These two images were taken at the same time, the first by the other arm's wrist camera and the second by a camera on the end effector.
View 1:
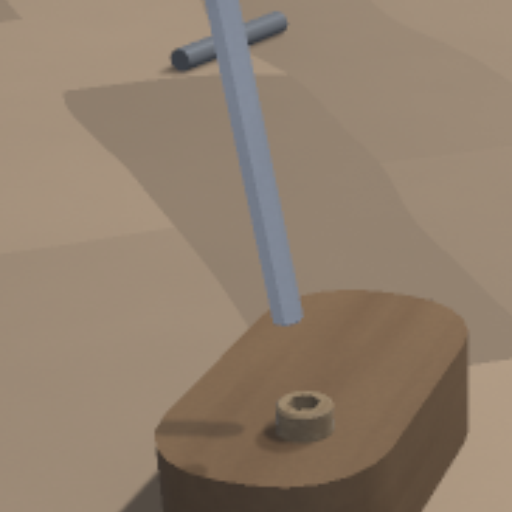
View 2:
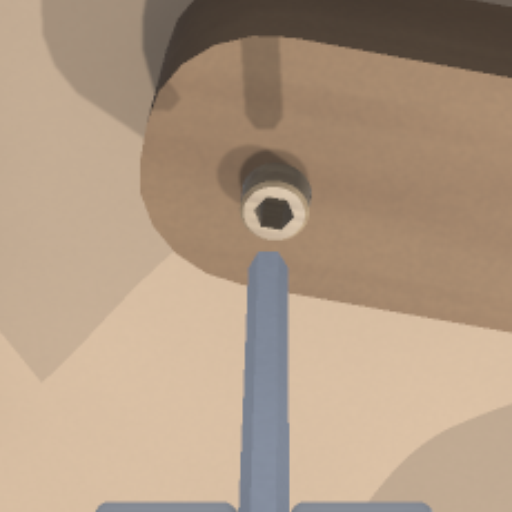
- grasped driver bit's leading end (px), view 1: [288, 321]
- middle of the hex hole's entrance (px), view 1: [304, 402]
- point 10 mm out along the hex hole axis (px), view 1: [299, 326]
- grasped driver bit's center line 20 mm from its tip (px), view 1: [253, 152]
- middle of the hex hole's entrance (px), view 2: [274, 213]
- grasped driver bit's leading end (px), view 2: [268, 266]
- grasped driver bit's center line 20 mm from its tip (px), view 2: [266, 380]
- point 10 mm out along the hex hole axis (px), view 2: [266, 275]
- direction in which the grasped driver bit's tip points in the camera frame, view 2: [-0.05, -0.21, 0.98]
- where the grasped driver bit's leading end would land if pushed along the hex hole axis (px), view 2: [276, 202]
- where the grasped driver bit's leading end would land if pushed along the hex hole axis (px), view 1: [293, 401]

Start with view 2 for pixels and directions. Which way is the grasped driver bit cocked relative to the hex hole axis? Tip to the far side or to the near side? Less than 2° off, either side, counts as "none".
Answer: far side

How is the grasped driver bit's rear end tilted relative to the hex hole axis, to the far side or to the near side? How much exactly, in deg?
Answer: 9° to the near side

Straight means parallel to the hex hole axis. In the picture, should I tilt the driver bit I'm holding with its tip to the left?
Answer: No

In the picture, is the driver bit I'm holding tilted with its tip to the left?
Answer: Yes

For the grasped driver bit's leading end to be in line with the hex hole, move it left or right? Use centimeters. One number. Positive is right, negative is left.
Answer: 0.0

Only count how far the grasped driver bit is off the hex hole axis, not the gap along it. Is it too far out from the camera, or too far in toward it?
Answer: Too far in toward the camera, 1 mm.

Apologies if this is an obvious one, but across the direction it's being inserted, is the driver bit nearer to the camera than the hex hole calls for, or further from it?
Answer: nearer

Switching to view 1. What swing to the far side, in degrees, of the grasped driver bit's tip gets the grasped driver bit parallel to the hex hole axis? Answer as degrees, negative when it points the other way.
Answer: 6

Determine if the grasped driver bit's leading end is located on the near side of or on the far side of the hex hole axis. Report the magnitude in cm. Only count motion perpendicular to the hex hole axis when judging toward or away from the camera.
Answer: 0.1 cm to the far side

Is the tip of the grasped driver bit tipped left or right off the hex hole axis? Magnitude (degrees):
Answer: 7° right
